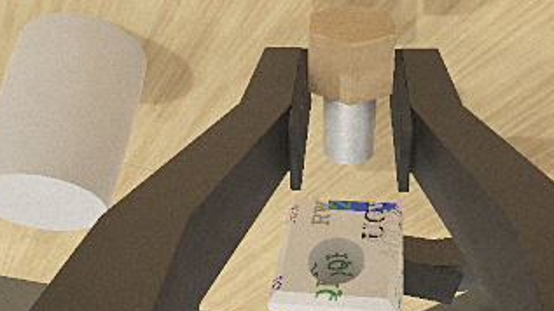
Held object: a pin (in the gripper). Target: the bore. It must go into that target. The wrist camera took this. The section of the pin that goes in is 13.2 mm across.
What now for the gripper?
Tilt the pin's rear end 5° left and 5° to the near side, pivoting on its tip. Shift the pin 5.6 mm left and 15.4 mm to the near side. Then slide it straight in.

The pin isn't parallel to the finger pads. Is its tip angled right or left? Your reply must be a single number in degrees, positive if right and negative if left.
-1

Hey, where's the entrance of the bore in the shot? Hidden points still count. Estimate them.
[336, 260]

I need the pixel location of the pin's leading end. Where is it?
[348, 151]

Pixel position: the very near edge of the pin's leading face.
[350, 165]

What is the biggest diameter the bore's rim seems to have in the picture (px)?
58 px

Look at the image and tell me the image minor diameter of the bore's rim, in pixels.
46 px

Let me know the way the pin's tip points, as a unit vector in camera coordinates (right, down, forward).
[0.00, 0.85, 0.53]

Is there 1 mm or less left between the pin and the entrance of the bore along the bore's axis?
no

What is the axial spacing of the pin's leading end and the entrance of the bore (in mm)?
23.5 mm

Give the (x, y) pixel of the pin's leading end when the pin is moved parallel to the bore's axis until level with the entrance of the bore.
[353, 214]
